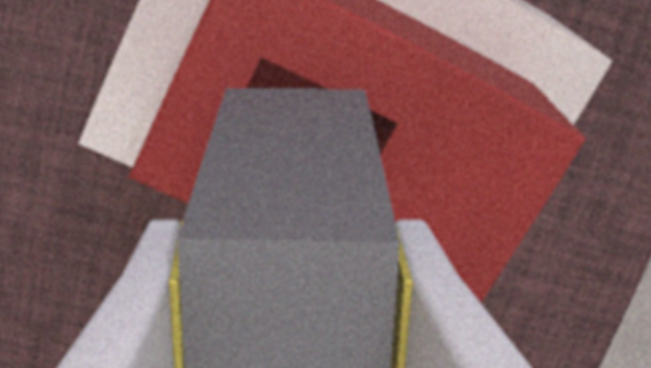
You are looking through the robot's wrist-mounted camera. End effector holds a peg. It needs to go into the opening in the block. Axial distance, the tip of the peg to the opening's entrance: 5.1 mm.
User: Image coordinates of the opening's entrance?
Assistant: [296, 155]
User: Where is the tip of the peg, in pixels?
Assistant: [294, 153]
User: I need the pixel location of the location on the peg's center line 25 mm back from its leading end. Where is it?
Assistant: [293, 192]
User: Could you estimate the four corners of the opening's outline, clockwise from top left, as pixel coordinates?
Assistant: [261, 57], [398, 123], [328, 246], [197, 187]
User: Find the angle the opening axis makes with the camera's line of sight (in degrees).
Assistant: 19
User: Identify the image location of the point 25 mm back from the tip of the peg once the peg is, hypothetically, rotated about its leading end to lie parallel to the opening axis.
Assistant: [296, 192]
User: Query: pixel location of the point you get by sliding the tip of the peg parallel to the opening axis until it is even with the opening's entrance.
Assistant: [294, 147]
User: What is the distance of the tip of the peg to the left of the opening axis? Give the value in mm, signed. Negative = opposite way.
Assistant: +0.4
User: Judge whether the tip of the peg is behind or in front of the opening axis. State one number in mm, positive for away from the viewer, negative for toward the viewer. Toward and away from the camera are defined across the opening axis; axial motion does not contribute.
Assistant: -2.0
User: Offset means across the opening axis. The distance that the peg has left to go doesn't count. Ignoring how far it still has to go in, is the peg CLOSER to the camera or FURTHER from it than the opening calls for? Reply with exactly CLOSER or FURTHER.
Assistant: CLOSER
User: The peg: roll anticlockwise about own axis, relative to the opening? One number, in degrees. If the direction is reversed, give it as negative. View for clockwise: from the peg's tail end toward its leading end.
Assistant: +26
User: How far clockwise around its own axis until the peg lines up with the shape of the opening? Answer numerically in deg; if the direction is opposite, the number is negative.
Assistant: +26
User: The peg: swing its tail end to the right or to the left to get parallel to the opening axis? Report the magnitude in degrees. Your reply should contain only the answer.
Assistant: 1° right
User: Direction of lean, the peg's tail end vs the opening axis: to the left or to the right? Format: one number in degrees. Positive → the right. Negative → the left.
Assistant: -1
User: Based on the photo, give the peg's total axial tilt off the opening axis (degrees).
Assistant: 1
